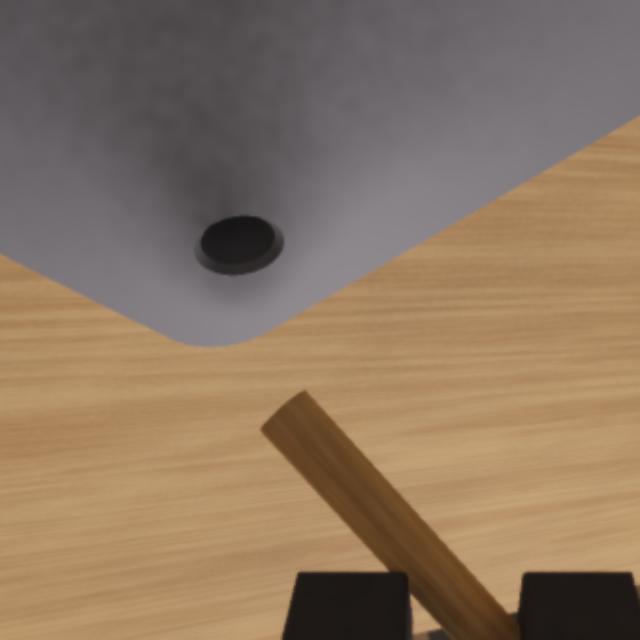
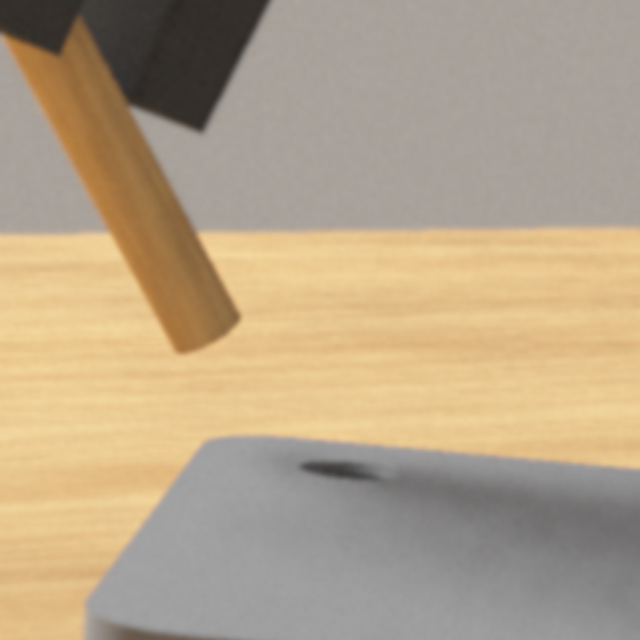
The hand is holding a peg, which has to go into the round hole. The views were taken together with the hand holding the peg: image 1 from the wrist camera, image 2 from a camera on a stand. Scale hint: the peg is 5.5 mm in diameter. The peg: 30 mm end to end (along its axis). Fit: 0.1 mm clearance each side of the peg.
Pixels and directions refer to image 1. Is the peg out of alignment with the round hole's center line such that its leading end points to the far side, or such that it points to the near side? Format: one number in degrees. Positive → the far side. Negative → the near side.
-19
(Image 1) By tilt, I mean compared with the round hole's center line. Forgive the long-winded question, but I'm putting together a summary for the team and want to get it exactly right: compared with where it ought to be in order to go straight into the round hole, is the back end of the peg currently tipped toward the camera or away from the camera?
Away
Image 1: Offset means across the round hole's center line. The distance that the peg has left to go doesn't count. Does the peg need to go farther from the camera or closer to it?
Closer to the camera, by 13.0 mm.
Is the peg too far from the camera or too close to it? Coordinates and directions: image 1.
Too far from the camera, by 13.0 mm.
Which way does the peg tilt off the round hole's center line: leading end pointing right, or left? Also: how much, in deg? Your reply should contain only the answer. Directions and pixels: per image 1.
left, 28°
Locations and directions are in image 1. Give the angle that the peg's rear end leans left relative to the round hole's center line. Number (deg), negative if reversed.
-28
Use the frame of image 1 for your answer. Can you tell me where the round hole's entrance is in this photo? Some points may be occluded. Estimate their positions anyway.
[239, 246]
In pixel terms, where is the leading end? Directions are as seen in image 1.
[282, 410]
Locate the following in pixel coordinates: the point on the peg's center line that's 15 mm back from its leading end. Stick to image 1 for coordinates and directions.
[396, 534]
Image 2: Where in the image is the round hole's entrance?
[349, 470]
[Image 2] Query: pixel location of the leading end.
[207, 333]
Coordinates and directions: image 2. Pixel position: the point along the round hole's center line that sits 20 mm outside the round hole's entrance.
[369, 184]
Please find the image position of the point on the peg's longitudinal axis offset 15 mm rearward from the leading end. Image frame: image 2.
[111, 155]
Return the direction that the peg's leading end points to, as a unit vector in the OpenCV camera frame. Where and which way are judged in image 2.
[0.47, 0.85, 0.24]
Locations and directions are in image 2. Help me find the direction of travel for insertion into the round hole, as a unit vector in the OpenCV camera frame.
[-0.06, 0.99, 0.09]
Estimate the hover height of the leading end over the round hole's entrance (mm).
7.9 mm
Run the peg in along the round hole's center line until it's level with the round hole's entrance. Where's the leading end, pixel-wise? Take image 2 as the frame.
[200, 440]
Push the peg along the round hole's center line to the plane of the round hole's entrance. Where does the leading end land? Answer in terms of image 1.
[262, 336]
